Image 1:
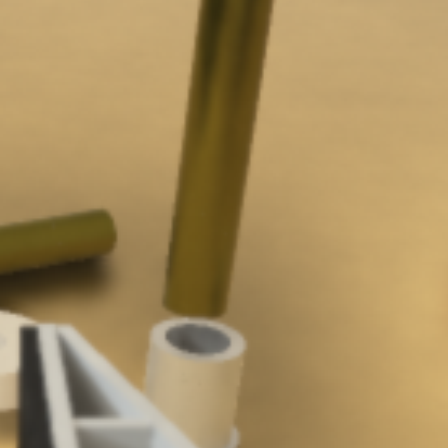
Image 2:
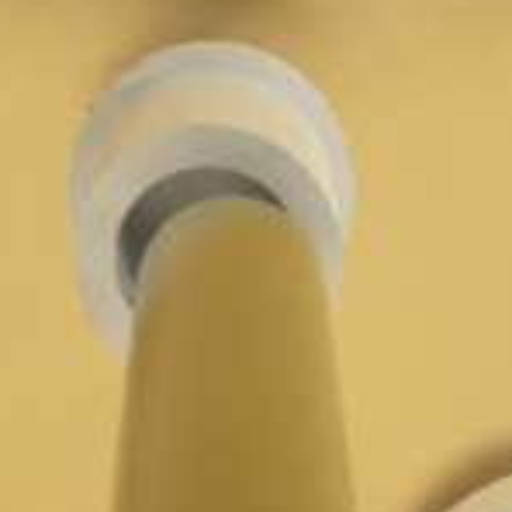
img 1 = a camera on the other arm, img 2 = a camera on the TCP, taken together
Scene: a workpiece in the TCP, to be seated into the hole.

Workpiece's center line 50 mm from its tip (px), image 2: x=232, y=487
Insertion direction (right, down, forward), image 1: [-0.04, 0.88, 0.47]
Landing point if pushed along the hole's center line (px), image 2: x=232, y=262
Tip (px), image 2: x=232, y=290
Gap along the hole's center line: 9.3 mm
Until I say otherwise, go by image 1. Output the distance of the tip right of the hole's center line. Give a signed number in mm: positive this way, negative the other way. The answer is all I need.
-1.9
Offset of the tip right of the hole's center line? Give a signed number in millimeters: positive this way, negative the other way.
-1.9
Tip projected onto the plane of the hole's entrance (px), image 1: x=190, y=339
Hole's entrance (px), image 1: x=197, y=339
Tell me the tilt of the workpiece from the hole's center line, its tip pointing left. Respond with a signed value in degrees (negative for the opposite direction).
0
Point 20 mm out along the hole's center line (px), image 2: x=205, y=322
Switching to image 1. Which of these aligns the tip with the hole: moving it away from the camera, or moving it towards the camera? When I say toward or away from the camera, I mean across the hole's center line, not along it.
Away
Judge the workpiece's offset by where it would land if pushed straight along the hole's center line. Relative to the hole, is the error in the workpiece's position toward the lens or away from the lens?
Toward the lens
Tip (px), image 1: x=194, y=304
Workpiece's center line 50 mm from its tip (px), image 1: x=223, y=99
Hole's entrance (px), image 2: x=207, y=260
